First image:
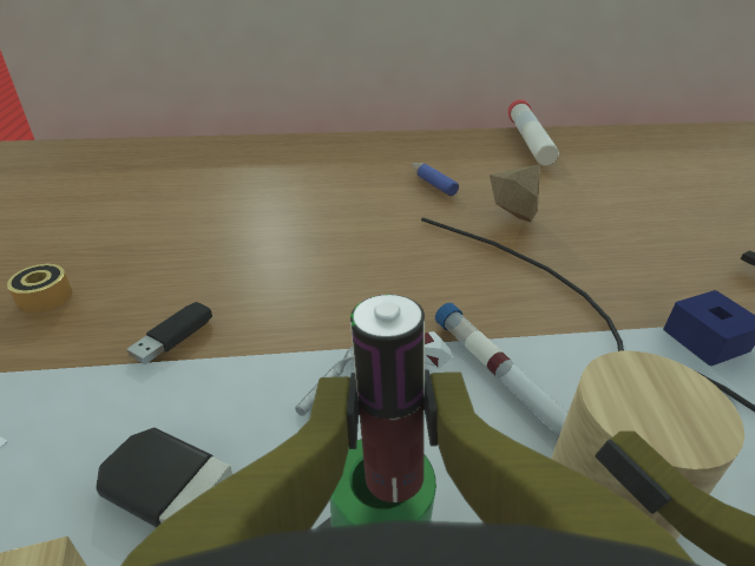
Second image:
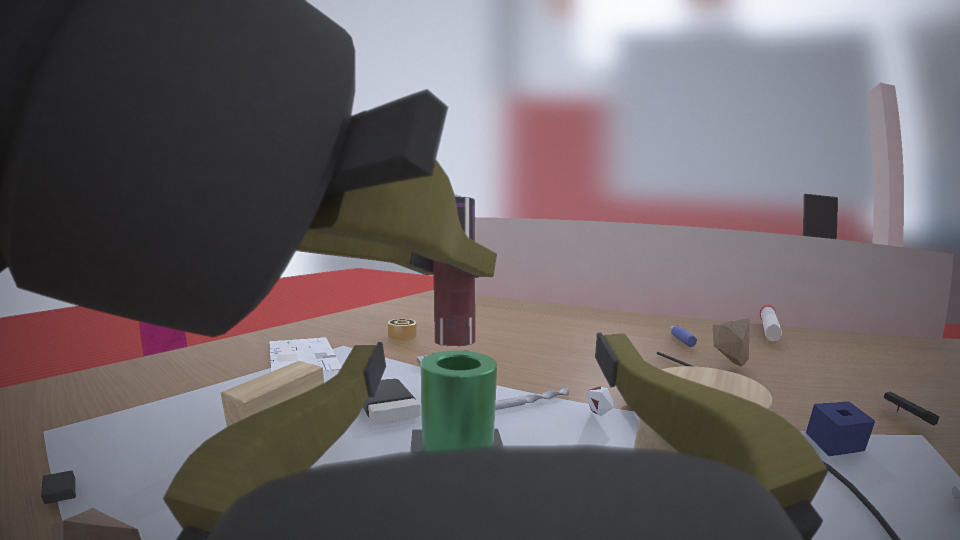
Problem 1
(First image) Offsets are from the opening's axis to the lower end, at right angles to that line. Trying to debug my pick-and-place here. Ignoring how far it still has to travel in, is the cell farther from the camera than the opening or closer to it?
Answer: Closer
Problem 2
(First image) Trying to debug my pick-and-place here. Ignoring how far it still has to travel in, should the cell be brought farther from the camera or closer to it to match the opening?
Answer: Farther
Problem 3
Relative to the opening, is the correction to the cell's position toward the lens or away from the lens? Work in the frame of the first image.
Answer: Away from the lens
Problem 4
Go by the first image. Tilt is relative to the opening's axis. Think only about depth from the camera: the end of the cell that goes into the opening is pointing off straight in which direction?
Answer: Toward the camera
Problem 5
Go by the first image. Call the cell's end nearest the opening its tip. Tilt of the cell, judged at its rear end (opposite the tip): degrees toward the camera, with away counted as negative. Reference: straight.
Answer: -2°
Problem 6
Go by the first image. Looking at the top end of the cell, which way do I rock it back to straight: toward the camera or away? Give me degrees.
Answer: Toward the camera, 2°
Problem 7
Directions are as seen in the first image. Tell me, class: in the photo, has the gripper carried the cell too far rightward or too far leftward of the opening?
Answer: It has carried it too far rightward.
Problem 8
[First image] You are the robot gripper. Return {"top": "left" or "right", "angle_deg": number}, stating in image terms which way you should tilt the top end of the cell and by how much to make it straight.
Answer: {"top": "right", "angle_deg": 4}
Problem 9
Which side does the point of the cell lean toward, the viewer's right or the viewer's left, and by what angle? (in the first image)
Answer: The viewer's right, 4°
